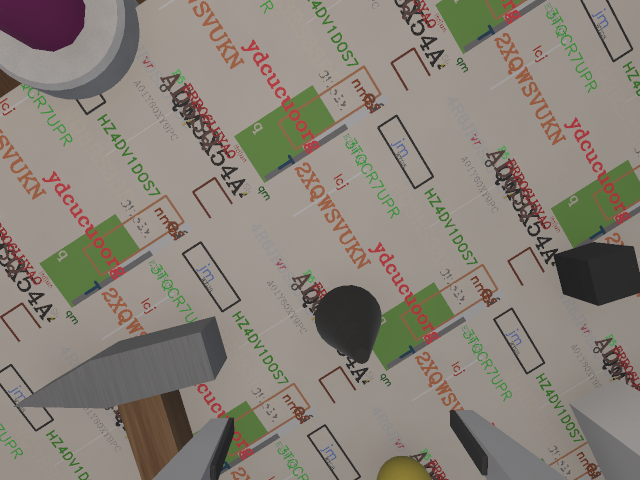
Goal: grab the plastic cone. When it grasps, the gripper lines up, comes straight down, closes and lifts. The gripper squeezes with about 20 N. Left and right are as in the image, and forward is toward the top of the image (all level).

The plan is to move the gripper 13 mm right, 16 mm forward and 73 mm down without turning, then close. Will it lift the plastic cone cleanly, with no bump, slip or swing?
No.
